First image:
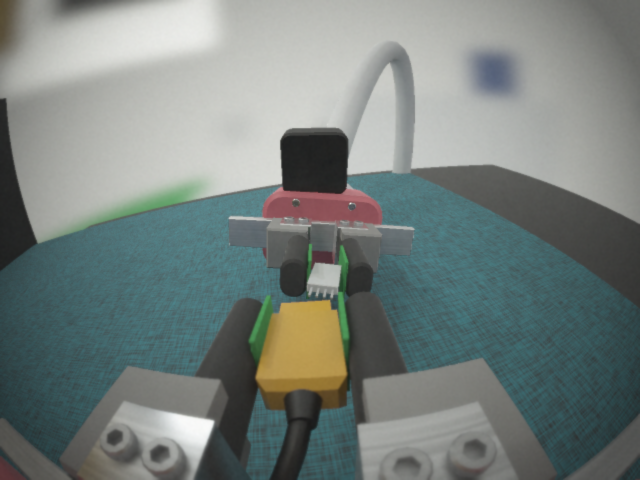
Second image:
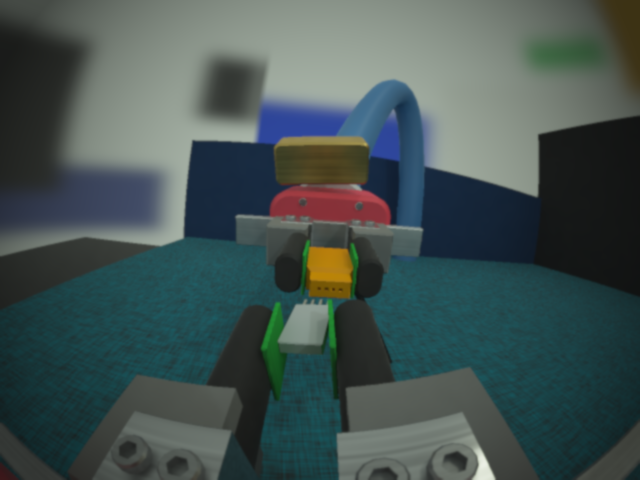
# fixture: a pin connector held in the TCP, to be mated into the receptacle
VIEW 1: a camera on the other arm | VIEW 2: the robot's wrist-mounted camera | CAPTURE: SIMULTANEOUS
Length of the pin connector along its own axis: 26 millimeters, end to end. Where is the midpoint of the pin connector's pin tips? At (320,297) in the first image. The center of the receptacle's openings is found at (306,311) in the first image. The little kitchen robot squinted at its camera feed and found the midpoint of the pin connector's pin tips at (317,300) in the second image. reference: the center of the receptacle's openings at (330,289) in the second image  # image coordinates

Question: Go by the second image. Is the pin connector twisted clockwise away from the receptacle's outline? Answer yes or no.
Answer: No

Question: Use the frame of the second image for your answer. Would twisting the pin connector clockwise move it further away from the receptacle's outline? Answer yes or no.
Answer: No

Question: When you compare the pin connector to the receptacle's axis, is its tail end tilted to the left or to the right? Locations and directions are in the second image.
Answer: left

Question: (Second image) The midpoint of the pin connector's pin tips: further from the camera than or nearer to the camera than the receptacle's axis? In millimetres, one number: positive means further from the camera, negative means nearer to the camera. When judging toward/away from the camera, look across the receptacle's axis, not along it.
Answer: -0.3

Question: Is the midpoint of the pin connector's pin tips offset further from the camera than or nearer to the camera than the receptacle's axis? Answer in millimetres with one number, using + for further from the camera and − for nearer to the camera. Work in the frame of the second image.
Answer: -0.3

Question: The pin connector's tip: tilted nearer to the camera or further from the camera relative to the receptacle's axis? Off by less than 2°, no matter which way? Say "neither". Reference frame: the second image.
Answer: neither
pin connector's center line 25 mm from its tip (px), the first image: (327,268)
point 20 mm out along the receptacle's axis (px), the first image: (307,283)
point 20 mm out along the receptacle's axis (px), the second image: (332,319)
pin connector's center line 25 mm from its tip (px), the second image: (300,347)
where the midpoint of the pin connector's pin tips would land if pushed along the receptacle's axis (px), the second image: (317,289)
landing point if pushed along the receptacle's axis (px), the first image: (320,310)

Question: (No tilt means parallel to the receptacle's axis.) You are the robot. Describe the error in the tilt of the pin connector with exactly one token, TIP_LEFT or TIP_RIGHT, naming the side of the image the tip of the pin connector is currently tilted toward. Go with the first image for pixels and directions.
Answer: TIP_LEFT

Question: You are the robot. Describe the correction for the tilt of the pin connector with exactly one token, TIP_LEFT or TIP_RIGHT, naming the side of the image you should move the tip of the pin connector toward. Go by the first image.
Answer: TIP_RIGHT
